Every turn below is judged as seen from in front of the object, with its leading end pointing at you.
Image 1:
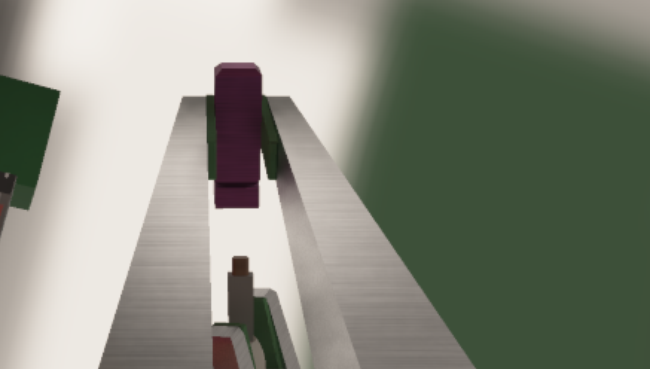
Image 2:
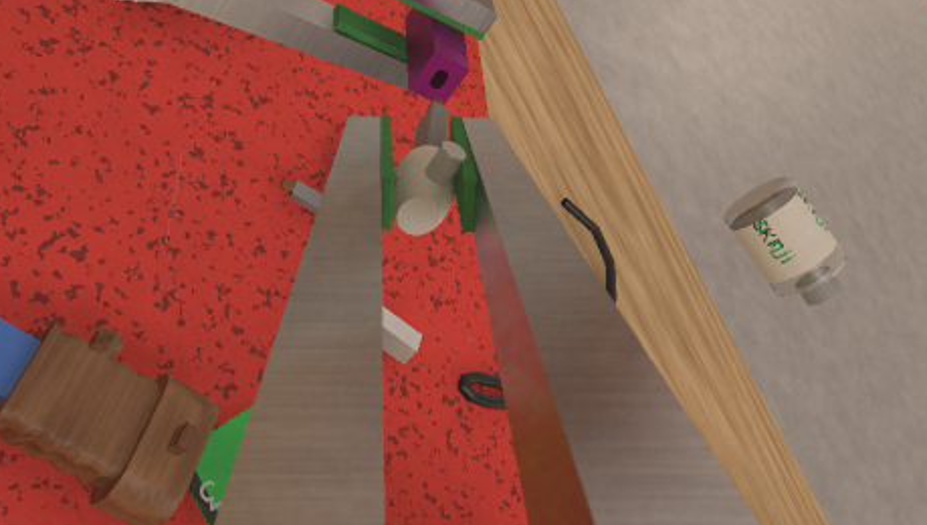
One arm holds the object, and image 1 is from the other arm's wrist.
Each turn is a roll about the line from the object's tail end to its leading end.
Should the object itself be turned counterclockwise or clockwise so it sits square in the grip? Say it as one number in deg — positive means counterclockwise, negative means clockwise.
-27

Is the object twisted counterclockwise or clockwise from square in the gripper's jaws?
Counterclockwise
